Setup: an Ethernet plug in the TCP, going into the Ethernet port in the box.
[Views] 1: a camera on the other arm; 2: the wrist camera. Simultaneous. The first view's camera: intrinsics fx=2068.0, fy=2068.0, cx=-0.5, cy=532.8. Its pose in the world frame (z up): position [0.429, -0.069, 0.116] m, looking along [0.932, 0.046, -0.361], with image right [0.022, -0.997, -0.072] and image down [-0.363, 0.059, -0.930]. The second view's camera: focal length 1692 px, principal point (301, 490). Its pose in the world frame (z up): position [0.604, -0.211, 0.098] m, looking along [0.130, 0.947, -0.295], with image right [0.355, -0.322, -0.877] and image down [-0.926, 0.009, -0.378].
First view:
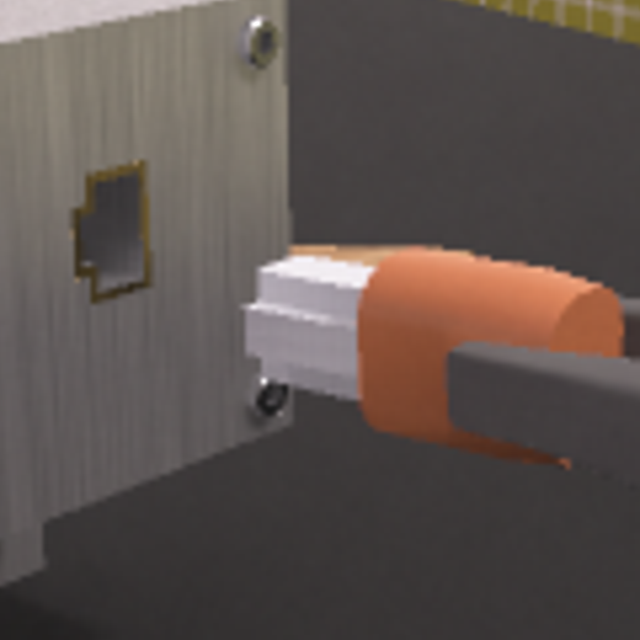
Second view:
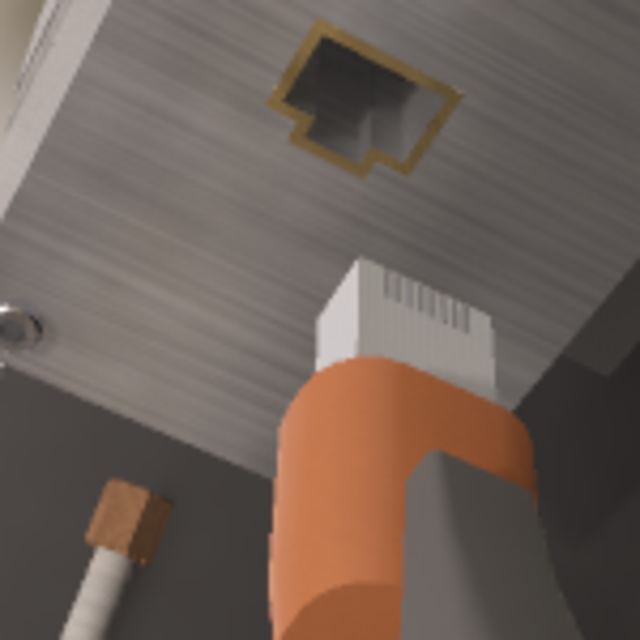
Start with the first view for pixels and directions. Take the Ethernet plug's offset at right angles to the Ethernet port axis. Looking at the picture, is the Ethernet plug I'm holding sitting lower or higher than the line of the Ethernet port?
lower
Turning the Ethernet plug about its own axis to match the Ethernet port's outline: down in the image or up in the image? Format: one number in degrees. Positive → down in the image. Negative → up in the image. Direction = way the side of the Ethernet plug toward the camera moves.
-1
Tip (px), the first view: (279, 316)
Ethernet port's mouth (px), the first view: (118, 231)
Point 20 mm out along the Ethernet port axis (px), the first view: (253, 255)
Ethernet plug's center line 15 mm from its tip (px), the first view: (395, 339)
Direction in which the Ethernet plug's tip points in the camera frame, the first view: [-0.67, -0.22, 0.71]
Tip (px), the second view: (404, 315)
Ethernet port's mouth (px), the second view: (364, 99)
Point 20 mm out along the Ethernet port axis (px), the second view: (361, 226)
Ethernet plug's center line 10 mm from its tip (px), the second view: (405, 396)
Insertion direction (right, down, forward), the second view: [0.04, -0.67, 0.74]
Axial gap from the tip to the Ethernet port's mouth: 0.0253 m
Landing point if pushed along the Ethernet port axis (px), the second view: (402, 146)
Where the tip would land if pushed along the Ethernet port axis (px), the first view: (106, 282)
